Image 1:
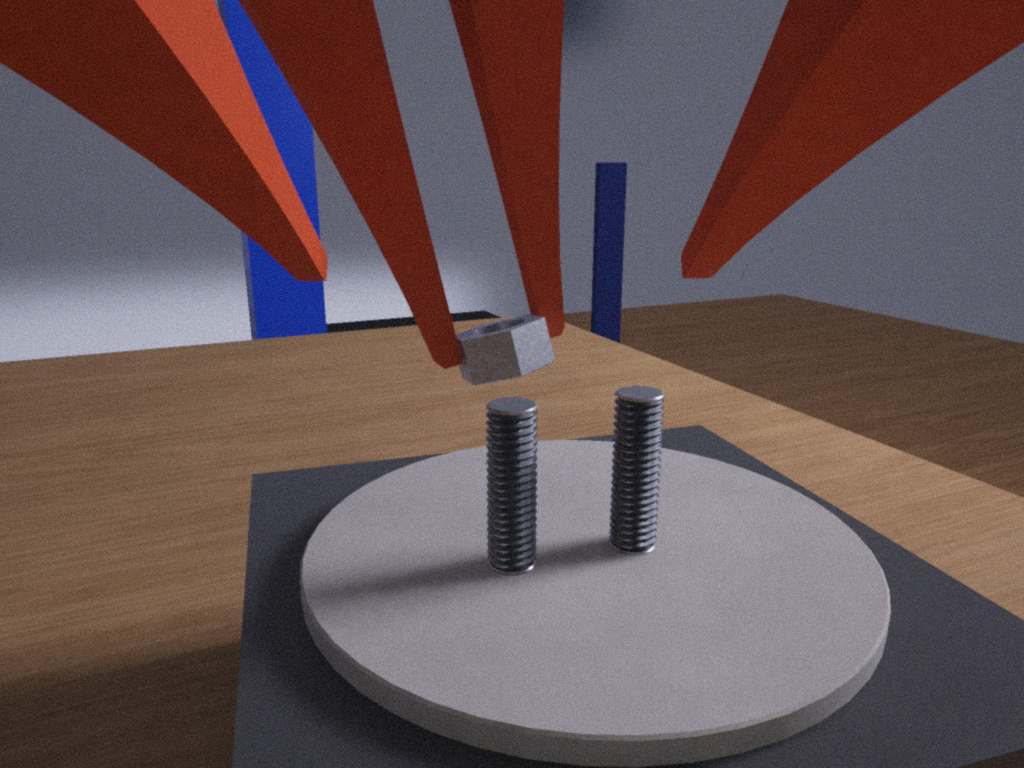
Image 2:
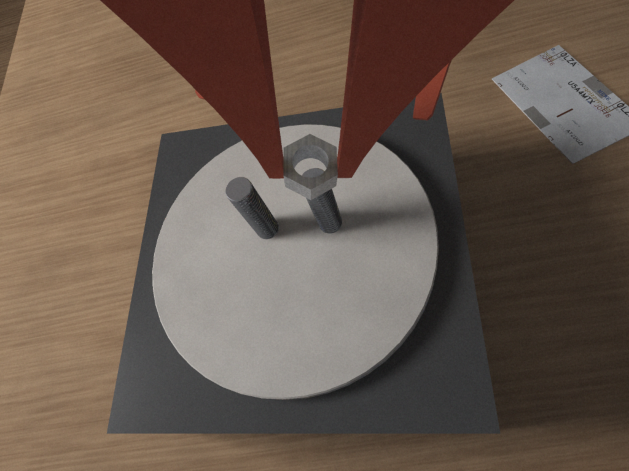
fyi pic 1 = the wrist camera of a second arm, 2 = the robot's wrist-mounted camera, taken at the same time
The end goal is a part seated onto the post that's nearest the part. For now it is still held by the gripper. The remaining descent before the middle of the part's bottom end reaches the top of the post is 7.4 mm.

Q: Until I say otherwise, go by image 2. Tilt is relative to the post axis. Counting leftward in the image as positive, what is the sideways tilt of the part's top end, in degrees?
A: -9°
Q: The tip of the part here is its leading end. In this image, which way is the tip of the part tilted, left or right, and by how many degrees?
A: Left, 9 degrees
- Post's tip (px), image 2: (313, 179)
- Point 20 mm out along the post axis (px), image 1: (511, 317)
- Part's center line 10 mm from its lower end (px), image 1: (497, 327)
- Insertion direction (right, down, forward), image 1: [0.00, 0.96, 0.28]
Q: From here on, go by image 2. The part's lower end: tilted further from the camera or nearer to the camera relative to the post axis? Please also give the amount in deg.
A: Further, 11 deg
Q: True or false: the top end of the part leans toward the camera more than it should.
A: True
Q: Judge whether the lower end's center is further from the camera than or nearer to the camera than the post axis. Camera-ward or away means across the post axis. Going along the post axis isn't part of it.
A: Nearer
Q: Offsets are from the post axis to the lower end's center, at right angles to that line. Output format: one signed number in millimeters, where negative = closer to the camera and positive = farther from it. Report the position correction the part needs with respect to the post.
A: 1.9
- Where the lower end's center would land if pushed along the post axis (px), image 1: (507, 401)
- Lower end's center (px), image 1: (507, 370)
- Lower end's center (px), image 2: (310, 173)
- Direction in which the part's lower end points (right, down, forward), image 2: [-0.01, 0.29, 0.96]
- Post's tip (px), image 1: (511, 404)
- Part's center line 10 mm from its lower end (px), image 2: (310, 161)
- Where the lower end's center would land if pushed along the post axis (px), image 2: (314, 183)
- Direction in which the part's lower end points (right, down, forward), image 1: [0.24, 0.95, 0.21]
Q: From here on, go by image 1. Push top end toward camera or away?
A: toward
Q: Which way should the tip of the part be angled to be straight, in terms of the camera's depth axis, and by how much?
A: Away from the camera, 4°
